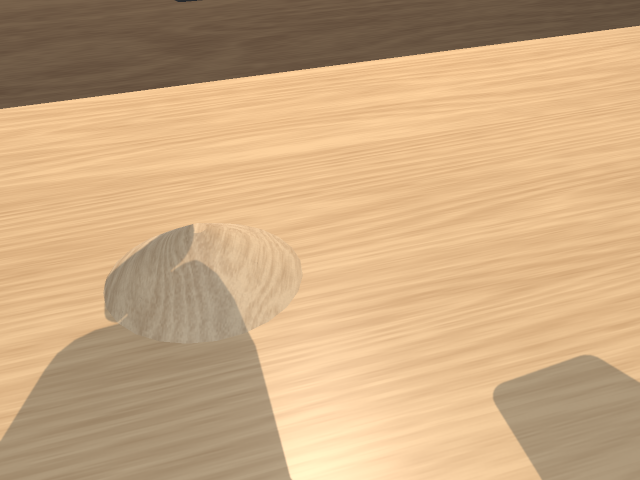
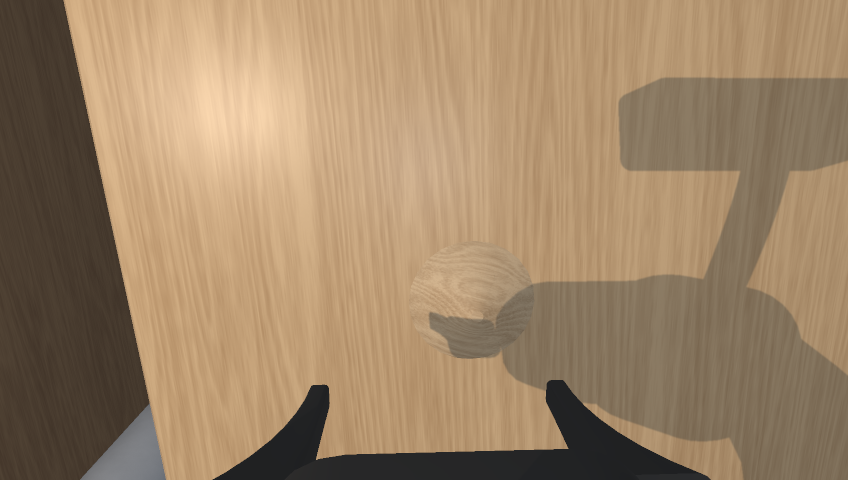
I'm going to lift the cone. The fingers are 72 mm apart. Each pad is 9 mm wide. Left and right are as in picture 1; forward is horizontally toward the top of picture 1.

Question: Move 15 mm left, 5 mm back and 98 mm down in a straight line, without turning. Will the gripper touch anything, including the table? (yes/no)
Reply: yes
